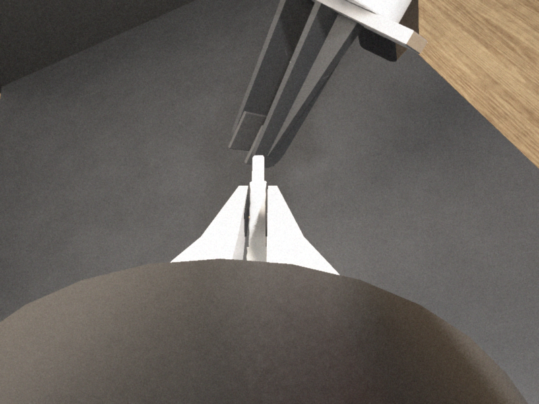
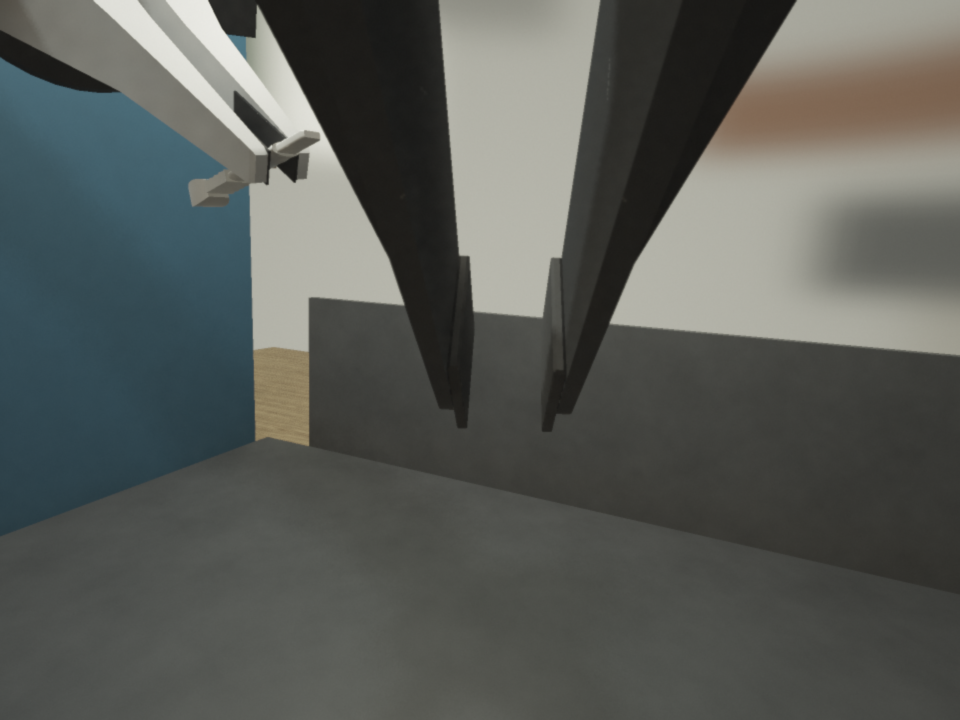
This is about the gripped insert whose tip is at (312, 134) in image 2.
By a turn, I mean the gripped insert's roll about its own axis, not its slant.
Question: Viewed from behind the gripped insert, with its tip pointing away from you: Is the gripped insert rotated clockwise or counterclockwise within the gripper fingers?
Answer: Counterclockwise

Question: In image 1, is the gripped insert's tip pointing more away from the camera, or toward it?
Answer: Away

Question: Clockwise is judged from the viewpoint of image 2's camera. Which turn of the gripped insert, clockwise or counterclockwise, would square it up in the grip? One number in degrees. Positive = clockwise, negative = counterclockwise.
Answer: -8
